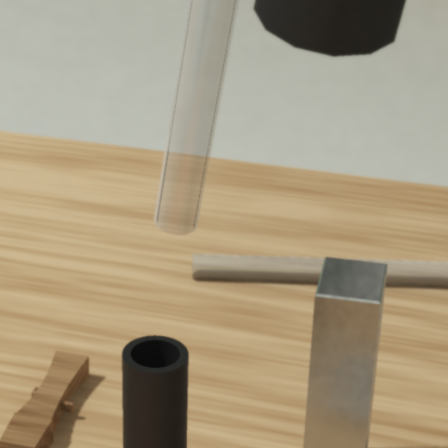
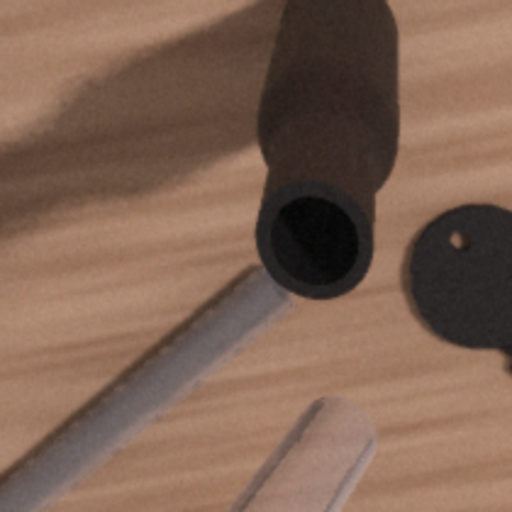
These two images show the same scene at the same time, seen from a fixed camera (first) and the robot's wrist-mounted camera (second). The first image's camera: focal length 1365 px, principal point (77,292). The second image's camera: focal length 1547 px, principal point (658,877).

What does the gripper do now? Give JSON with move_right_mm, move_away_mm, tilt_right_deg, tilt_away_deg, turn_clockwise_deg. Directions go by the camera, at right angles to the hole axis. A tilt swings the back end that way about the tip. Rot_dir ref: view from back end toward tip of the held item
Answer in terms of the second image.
{"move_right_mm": -4.8, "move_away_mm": -13.5, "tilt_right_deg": 11, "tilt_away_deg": 4, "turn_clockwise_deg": 0}
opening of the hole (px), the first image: (155,353)
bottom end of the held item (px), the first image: (175,221)
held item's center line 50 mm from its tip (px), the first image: (210,16)
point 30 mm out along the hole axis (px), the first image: (155,232)
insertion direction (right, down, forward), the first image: [0.03, 0.85, 0.53]
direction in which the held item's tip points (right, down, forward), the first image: [-0.09, 0.74, 0.66]
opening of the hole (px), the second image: (314,241)
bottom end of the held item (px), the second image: (337,435)
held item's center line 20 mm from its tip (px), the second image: (295,496)
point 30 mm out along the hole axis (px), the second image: (303,331)
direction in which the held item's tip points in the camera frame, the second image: [0.05, -0.56, 0.83]
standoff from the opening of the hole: 25 mm
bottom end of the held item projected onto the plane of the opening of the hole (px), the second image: (343,354)
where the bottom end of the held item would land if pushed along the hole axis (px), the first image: (174,319)
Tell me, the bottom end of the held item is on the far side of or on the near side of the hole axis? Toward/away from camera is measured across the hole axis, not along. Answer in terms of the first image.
far side
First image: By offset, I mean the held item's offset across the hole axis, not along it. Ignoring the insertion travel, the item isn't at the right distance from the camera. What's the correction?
Bring it closer to the camera.
